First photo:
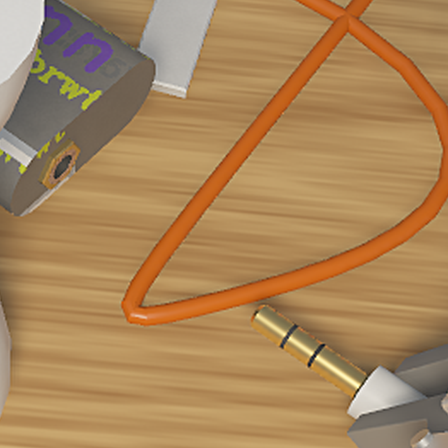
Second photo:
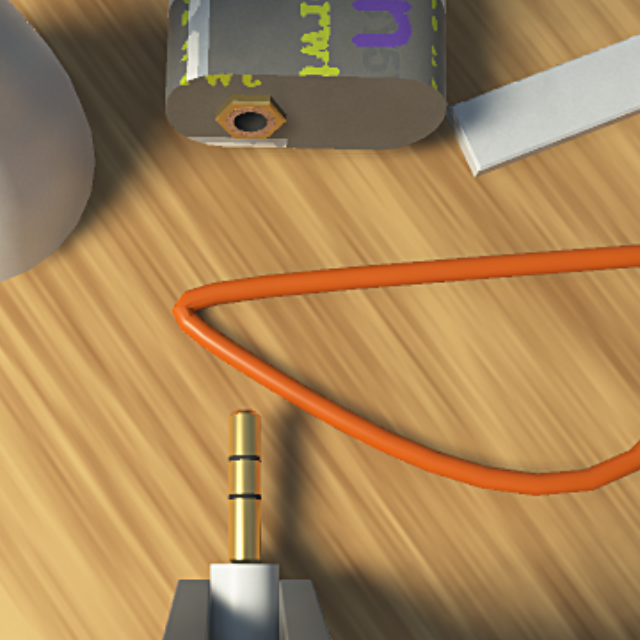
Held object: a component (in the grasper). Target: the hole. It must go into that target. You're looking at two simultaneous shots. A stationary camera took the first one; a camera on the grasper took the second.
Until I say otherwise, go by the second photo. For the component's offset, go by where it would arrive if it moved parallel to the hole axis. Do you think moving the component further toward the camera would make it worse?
No
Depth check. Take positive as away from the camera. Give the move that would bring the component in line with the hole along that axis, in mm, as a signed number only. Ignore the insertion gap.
-4.0
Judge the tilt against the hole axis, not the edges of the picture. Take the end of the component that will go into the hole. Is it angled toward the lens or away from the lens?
Toward the lens
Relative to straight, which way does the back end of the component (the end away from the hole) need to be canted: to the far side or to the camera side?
Camera side
